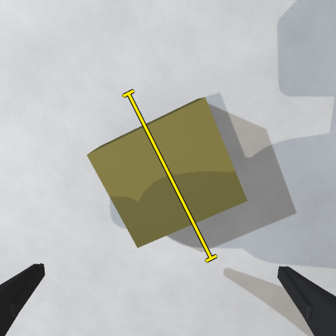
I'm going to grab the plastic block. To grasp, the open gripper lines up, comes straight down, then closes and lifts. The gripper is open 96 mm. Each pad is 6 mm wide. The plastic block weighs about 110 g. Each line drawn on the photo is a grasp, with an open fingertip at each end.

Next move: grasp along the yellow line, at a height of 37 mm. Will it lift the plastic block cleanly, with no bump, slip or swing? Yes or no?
No
